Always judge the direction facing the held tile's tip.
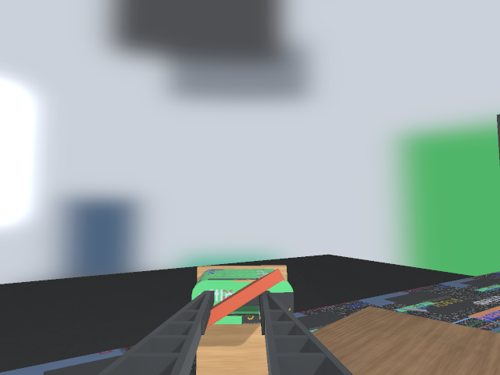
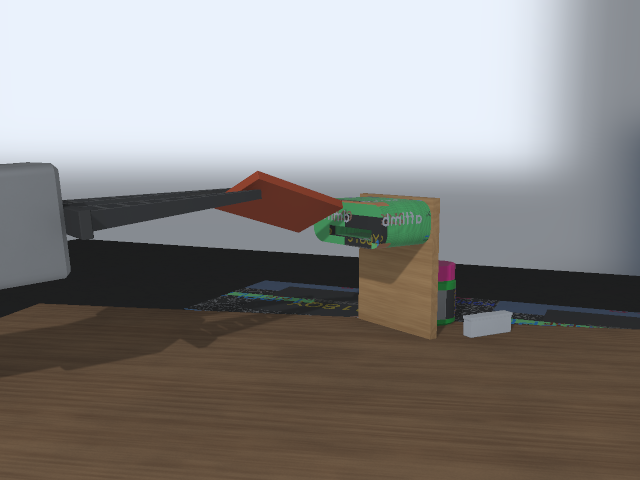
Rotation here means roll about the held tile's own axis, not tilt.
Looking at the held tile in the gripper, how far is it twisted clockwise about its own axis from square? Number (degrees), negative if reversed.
30.7

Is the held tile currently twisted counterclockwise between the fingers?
no
